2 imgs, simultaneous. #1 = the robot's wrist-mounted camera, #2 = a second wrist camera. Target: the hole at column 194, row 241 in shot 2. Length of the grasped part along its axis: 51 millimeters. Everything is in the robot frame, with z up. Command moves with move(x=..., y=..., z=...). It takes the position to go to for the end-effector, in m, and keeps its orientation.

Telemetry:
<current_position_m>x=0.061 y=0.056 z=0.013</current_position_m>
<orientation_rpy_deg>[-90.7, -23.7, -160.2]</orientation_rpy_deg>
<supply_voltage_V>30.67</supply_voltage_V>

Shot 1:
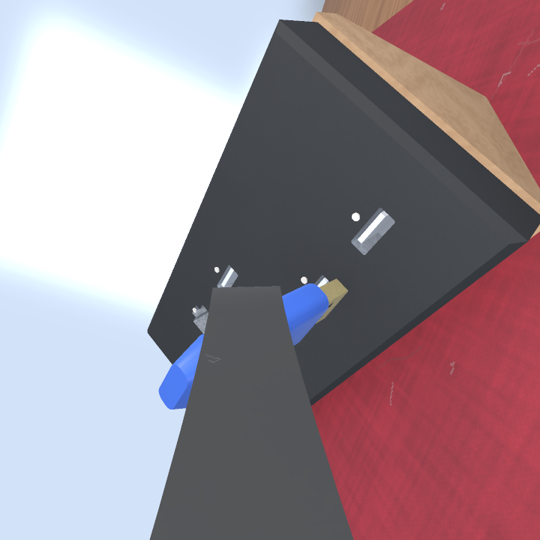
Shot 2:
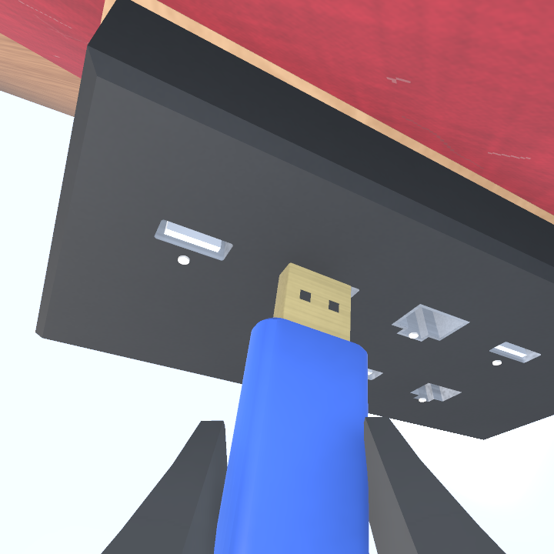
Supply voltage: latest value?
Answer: 30.67 V

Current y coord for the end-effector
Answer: 0.056
